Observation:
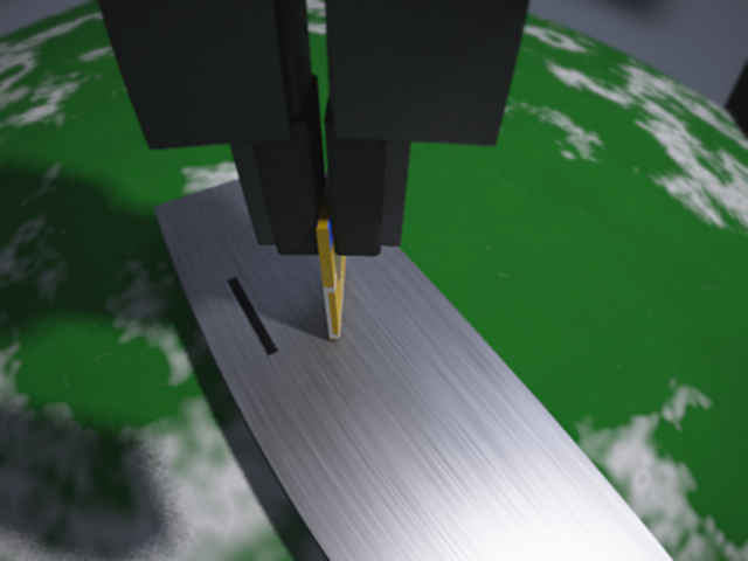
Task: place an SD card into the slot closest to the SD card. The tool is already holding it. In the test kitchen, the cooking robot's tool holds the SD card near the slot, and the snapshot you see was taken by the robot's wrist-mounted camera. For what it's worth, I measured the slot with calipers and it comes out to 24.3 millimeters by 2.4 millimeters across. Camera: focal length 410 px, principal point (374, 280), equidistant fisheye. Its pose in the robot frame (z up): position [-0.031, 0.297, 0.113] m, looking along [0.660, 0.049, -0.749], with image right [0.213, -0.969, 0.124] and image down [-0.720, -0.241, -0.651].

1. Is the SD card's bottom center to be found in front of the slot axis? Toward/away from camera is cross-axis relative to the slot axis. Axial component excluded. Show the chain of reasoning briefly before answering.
Bottom at (338, 298), slot at (250, 313)
Gap along the axis ≈ 0.6 mm
Pushed straight in, it lands at (338, 300)
Its miss has a component of 9.2 px away from the viewer
Scale that way ≈ 3.38 px/mm
Offset = 9.2 / 3.38 = 2.7 mm
Answer: No
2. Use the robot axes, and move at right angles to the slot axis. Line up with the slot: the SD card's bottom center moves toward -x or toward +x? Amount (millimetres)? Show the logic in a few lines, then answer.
Move to the right ≈ -21.0 mm, along [0.36, -0.93, 0.00]
Move away from the viewer ≈ -2.7 mm, along [0.93, 0.36, 0.00]
x: -21.0 × 0.36 + -2.7 × 0.93 = -10.1 mm
Answer: 10.1 mm -x
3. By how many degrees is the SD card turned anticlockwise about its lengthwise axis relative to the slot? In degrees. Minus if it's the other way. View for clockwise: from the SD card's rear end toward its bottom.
-35
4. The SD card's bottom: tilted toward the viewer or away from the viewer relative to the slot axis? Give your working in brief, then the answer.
Bottom at (338, 298)
20 mm back along its center line: (332, 235)
If it were straight, that would be at (344, 237)
The difference has a component of 3.4 px away from the viewer
At about 3.39 px/mm, that's 3.4 / 3.39 = 1.0 mm
Its rear end leans asin(1.0 / 20) = 3° that way, so its bottom points toward the viewer
Answer: Toward
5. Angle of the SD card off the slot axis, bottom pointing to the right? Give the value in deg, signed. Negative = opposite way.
6
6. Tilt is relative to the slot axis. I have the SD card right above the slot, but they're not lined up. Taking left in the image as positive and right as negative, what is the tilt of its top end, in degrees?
6°
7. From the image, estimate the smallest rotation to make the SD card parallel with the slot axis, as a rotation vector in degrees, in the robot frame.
[7, 0, 0]
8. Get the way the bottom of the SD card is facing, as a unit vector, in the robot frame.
[-0.01, -0.12, -0.99]
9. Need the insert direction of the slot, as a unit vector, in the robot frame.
[0.00, 0.00, -1.00]
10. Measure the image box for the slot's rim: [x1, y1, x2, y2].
[227, 276, 278, 355]
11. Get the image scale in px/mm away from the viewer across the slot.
3.5
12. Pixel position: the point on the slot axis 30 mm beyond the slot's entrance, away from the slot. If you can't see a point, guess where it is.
(234, 214)
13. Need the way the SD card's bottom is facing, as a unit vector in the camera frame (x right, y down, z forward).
[-0.01, 0.68, 0.73]
